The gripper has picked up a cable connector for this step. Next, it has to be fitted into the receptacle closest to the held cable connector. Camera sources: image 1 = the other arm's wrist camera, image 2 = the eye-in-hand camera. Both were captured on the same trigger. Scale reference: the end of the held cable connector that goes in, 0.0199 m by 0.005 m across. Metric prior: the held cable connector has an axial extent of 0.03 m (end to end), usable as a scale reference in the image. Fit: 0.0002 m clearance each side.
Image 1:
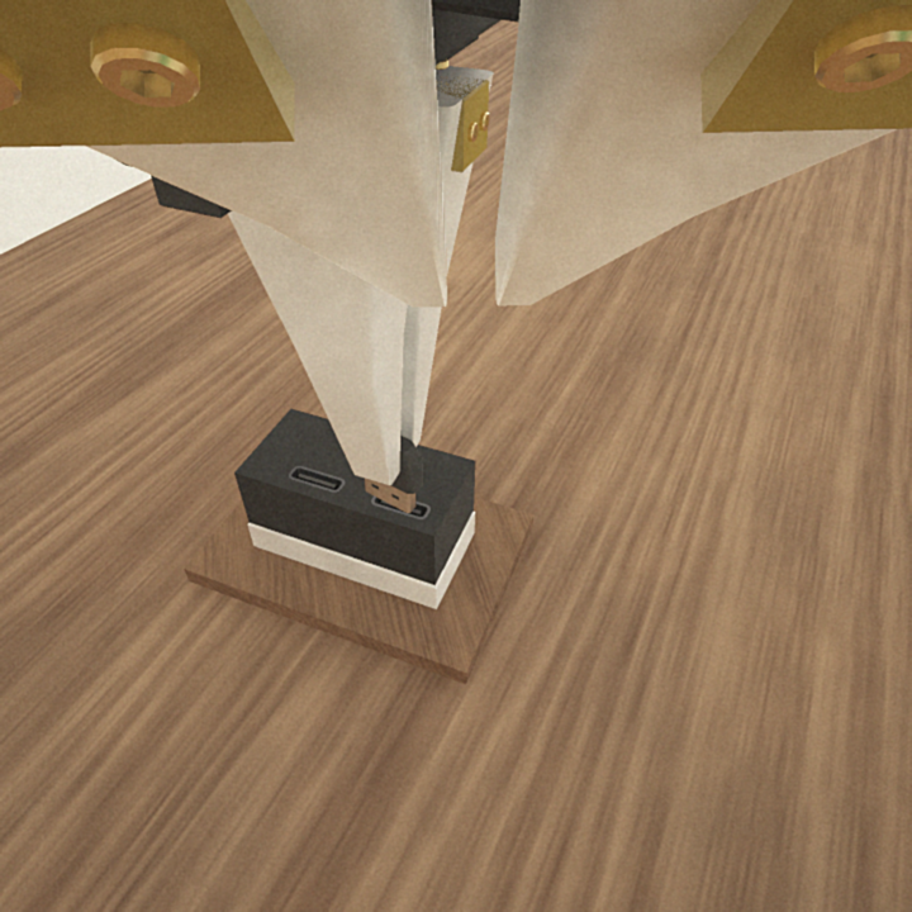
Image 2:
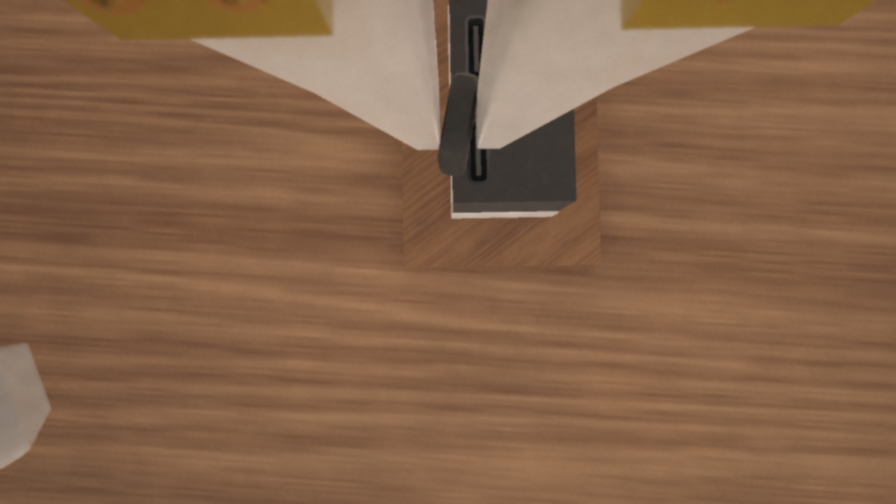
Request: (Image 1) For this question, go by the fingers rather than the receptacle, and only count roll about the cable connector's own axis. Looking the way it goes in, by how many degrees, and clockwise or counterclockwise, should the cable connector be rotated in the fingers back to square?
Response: It should be rotated 11° counterclockwise back to square.
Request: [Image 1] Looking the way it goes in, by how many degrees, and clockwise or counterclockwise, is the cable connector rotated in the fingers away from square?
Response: It's rotated 11° clockwise away from square.
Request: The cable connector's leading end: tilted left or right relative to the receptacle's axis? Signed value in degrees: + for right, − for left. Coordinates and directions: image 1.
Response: 0
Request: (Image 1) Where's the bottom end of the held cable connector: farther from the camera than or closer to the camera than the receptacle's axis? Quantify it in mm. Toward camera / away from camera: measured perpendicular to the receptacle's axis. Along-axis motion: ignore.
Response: 5.8 mm closer
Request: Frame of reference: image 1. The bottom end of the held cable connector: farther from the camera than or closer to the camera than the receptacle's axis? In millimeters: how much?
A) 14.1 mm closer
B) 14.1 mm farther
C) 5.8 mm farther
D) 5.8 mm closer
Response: D
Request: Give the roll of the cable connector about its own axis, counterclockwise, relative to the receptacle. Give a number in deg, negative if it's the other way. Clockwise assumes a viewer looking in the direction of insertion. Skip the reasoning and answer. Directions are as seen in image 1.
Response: -11
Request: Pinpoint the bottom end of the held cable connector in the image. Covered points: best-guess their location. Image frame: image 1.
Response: [390, 498]
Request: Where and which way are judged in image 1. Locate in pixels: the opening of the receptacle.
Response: [400, 505]
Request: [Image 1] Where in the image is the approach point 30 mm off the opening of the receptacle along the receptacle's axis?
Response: [396, 446]
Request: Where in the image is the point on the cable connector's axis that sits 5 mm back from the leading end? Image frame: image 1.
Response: [389, 488]
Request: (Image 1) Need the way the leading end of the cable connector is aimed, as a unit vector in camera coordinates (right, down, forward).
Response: [-0.02, 0.71, 0.70]
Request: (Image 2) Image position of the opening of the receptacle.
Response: [478, 151]
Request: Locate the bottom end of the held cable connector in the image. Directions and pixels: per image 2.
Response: [458, 142]
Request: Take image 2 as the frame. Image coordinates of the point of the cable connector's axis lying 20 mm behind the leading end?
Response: [458, 124]
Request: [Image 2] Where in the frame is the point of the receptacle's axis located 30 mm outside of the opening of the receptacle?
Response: [483, 125]
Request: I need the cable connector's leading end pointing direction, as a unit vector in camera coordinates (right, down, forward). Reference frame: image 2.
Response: [0.02, 0.02, 1.00]
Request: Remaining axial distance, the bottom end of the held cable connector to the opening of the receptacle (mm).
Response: 10.5 mm
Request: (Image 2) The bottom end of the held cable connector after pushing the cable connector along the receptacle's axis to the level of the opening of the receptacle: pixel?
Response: [458, 150]
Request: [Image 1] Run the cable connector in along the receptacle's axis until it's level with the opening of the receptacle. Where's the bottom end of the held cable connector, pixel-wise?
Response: [392, 517]
